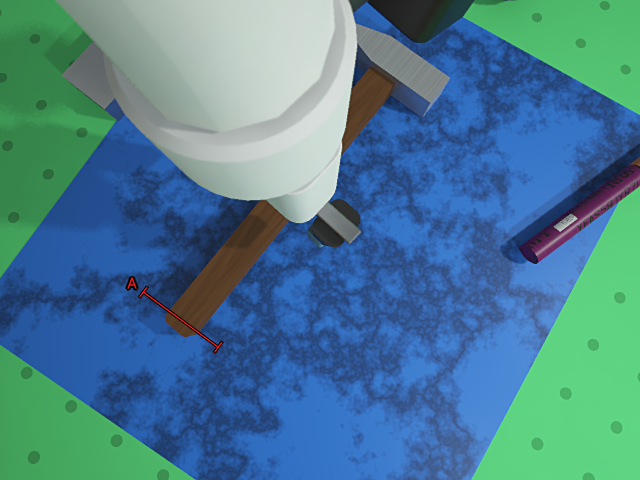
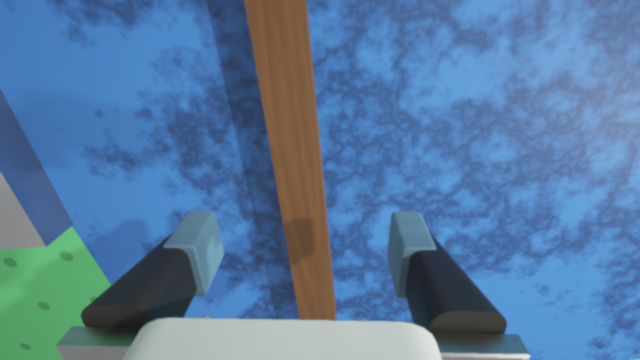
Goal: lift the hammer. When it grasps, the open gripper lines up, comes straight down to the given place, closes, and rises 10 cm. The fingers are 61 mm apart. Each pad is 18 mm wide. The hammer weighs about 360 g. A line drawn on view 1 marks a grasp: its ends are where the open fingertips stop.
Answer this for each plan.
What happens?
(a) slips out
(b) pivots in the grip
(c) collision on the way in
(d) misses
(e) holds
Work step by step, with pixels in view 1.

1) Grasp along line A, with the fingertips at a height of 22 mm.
Open fingertips: (143, 292) and (218, 347)
Way in: clear.
Between the pads: nothing. They close 4 mm short of it.
Answer: d
